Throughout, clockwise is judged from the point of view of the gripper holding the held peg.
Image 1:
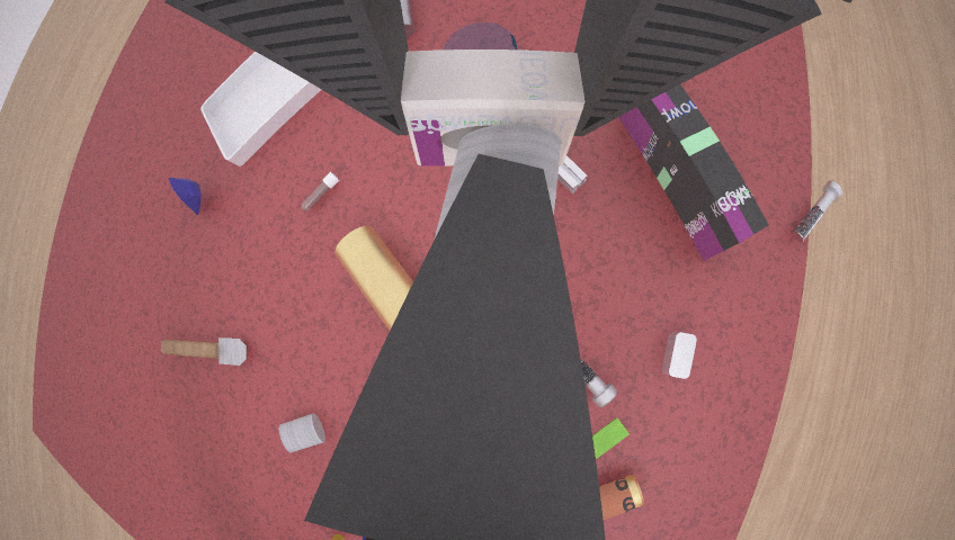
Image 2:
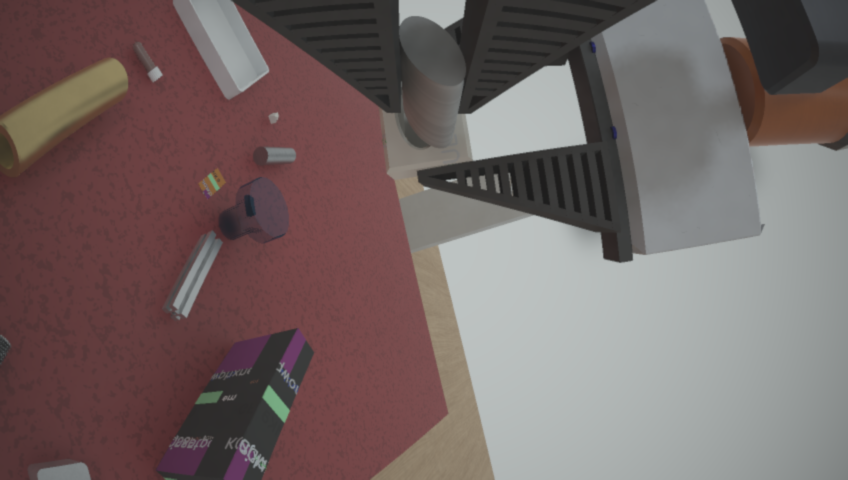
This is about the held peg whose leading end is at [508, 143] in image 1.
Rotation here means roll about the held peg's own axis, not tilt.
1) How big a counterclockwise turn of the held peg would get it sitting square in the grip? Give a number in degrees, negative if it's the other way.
-28
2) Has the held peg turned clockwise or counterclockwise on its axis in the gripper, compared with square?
counterclockwise
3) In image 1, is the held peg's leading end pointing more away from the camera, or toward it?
away
